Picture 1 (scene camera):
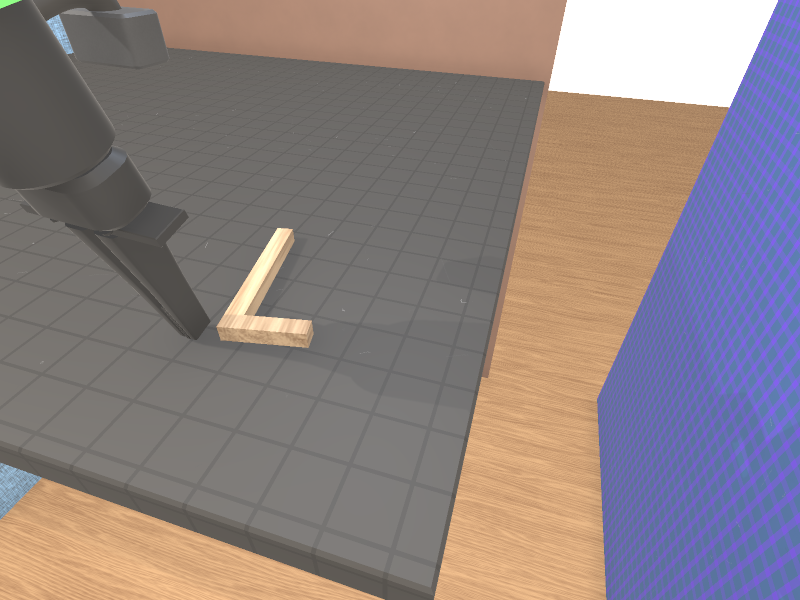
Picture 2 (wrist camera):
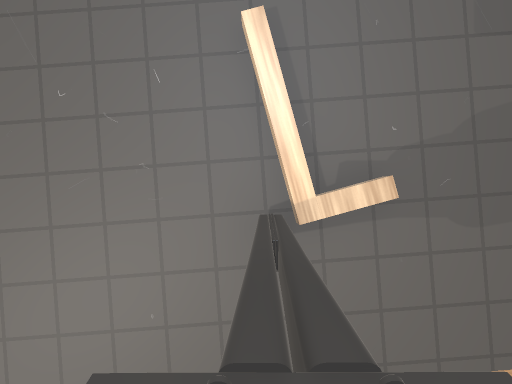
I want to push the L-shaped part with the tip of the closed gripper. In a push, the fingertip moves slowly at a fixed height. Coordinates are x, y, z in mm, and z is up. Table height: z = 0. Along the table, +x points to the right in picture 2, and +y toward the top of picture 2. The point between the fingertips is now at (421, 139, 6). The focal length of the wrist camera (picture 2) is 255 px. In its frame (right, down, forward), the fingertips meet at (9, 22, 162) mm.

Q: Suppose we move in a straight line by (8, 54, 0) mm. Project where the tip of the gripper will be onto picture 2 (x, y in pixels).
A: (283, 141)

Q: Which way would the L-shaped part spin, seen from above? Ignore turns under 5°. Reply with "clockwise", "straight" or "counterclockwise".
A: straight
